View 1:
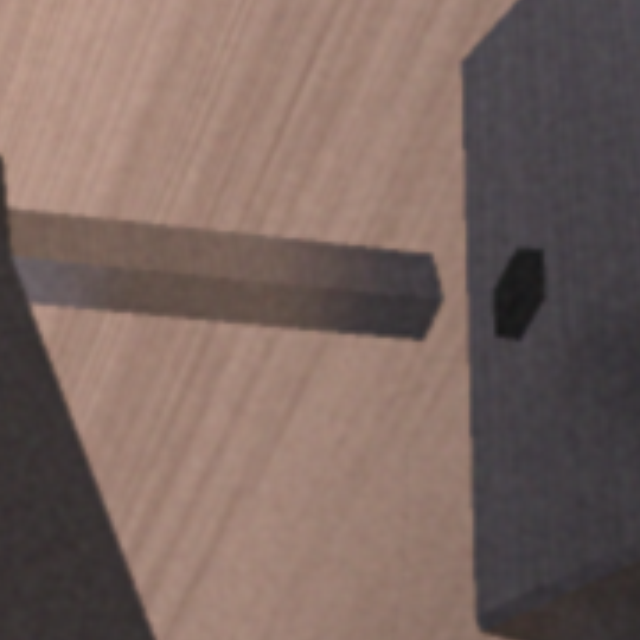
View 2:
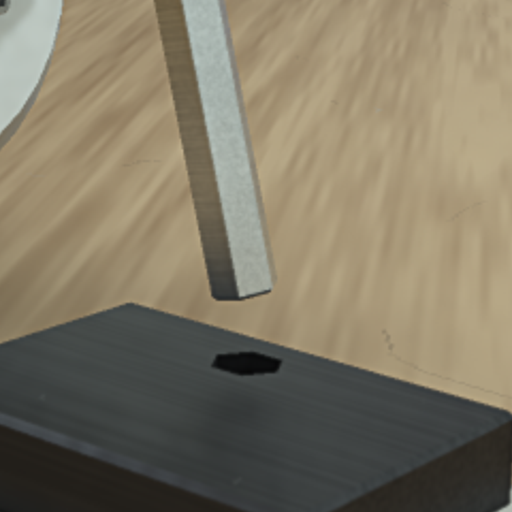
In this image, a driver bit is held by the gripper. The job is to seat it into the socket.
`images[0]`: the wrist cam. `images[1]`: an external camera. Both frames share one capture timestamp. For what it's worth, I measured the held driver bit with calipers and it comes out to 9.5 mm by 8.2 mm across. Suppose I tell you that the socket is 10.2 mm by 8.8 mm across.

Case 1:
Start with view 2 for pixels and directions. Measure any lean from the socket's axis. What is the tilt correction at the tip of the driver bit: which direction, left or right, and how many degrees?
Left, 13°

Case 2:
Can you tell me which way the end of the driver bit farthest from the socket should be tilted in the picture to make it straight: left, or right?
Right

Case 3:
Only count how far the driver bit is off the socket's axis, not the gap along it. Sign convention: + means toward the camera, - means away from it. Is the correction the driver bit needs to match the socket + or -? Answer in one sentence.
The correction is +.

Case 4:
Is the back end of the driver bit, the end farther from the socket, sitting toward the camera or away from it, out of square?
Away from it

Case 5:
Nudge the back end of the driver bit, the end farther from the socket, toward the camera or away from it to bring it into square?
Toward the camera

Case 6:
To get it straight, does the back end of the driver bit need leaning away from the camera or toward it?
Toward the camera
